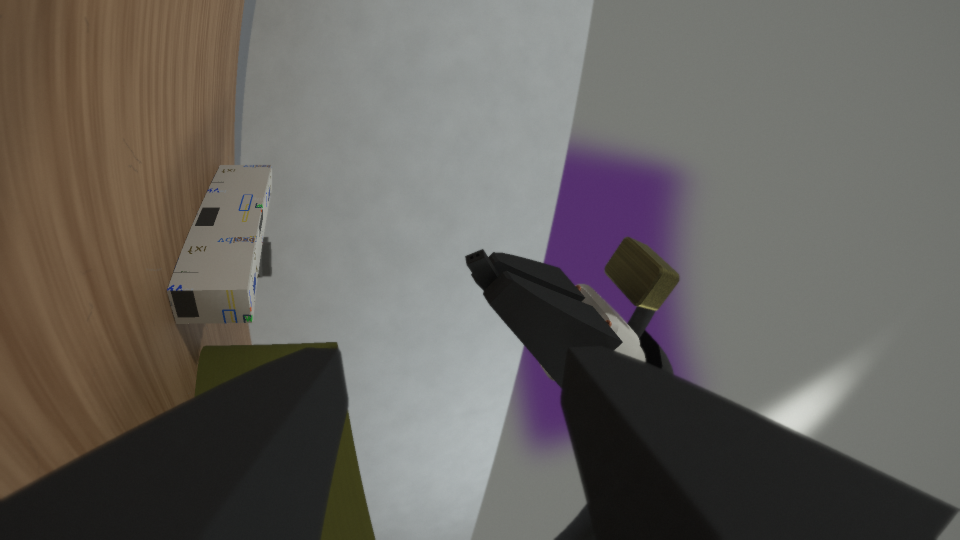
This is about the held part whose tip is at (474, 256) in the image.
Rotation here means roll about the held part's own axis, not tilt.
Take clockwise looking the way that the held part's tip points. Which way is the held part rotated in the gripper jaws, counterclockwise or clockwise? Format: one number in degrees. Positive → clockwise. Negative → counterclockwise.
-16
